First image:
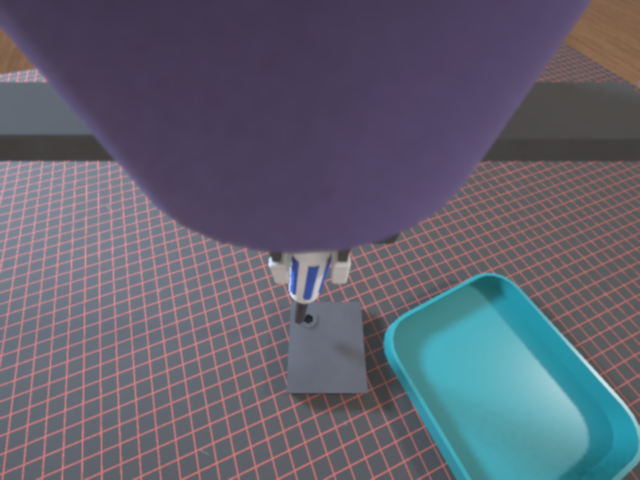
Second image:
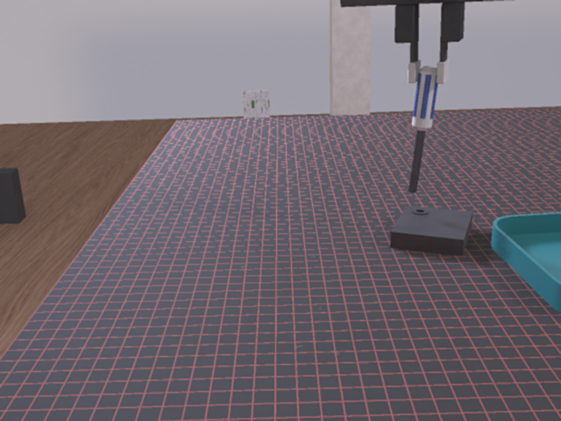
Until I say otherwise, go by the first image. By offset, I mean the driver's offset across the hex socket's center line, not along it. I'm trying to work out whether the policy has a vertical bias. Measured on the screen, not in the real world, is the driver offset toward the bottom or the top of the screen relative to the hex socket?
Bottom

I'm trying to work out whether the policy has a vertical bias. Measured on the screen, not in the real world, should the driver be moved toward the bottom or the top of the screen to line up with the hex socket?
Top

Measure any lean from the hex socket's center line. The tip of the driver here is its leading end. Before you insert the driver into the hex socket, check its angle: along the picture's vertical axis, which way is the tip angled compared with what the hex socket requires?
Down

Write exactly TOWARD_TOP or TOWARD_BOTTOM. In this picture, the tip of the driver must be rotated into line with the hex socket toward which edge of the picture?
TOWARD_TOP

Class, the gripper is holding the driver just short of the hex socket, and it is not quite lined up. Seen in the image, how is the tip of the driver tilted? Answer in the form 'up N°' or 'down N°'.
down 1.6°

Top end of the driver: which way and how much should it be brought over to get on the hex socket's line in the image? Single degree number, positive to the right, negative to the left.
-5.0°

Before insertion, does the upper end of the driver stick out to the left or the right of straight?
right

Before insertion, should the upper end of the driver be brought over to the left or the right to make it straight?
left

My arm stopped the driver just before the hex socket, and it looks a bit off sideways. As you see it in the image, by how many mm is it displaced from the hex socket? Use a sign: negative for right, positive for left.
+6 mm
